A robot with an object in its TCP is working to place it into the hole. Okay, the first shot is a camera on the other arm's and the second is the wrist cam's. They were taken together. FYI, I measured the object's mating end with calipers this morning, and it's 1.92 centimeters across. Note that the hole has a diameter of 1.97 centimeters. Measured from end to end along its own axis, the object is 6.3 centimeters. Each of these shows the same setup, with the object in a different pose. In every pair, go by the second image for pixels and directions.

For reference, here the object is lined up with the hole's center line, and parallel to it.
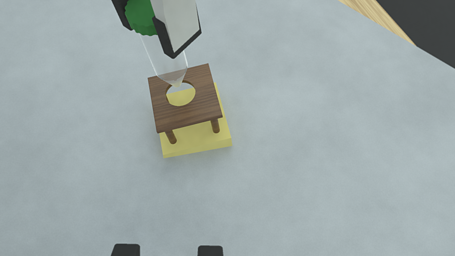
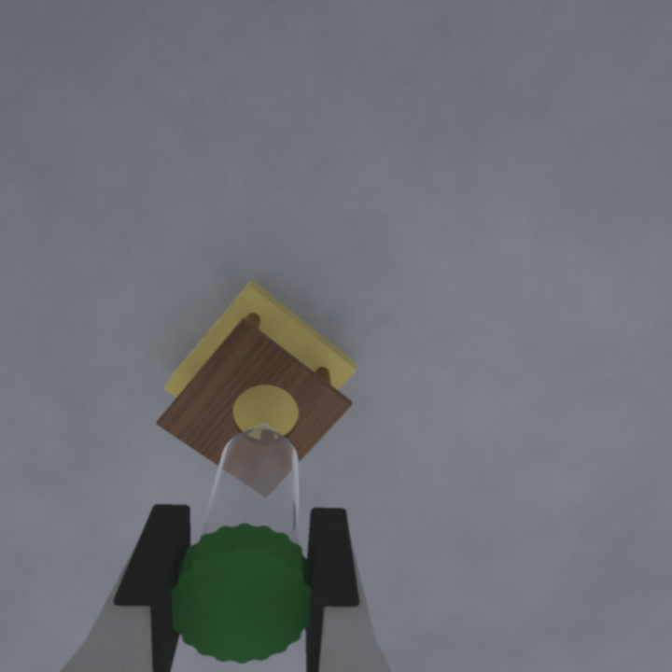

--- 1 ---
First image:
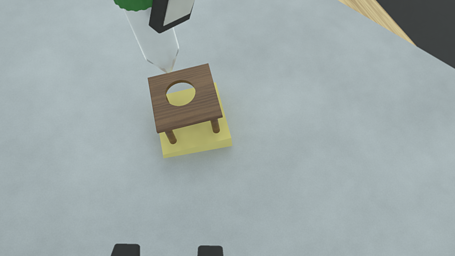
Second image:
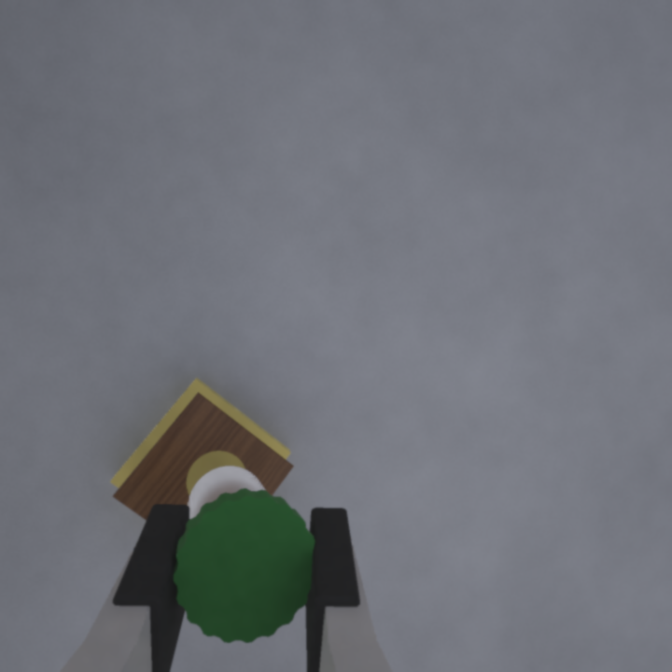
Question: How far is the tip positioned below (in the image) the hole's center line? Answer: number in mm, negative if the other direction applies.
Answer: -2.5
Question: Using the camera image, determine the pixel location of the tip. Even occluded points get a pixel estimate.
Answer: (222, 490)
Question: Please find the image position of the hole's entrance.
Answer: (217, 481)
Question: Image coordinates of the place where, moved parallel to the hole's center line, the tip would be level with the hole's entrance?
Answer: (217, 473)
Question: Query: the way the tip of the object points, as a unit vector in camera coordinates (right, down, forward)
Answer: [-0.27, 0.07, 0.96]

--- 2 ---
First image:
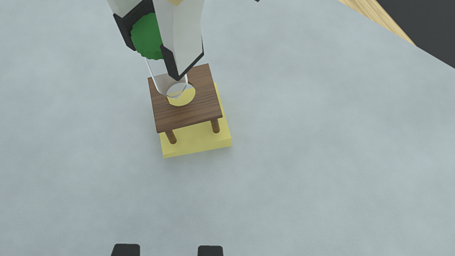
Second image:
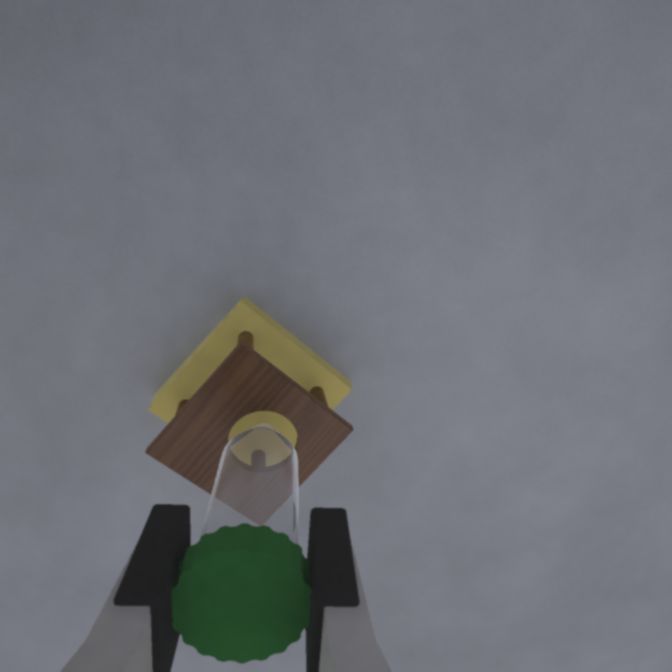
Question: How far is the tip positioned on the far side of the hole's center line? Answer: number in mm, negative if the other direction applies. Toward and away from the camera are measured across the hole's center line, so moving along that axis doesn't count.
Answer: -3.8
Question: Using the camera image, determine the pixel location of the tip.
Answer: (263, 430)
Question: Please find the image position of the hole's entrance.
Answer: (263, 442)
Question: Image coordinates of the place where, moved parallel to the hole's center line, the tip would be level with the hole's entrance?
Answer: (263, 430)
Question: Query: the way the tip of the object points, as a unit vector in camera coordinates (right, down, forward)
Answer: [-0.07, -0.30, 0.95]
